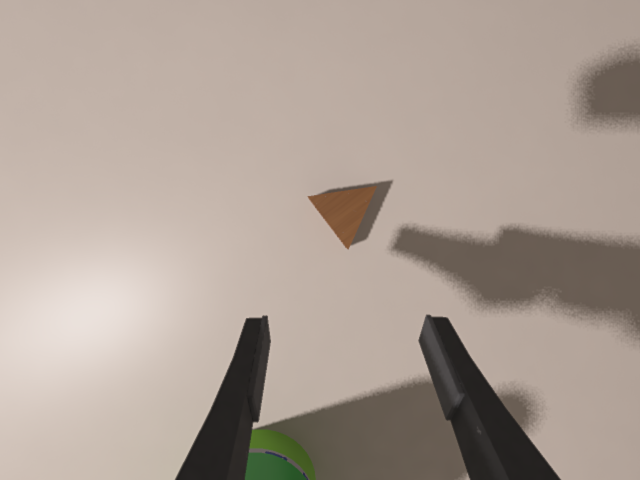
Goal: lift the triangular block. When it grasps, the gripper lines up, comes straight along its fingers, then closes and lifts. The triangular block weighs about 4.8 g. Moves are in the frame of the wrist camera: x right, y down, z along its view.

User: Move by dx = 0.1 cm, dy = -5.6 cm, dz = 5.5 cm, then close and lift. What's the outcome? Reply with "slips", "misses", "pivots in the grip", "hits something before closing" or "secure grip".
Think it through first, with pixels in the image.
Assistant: Open fingertips: (290, 187) and (387, 188)
Their height above the table: 1.6 cm
Way in: clear.
The fingers overlap it by 0.1 cm from their tips.
They meet a corner or a slope.
That's too steep for friction to hold.
Answer: slips

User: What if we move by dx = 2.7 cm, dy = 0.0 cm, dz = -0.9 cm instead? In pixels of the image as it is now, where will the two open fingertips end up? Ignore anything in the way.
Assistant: (356, 337) and (523, 336)

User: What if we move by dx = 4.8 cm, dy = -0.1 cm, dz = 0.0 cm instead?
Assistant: (416, 323) and (567, 323)

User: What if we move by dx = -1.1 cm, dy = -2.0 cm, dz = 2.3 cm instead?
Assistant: (251, 261) and (374, 261)

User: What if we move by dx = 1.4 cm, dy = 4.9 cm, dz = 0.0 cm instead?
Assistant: (311, 478) and (463, 476)
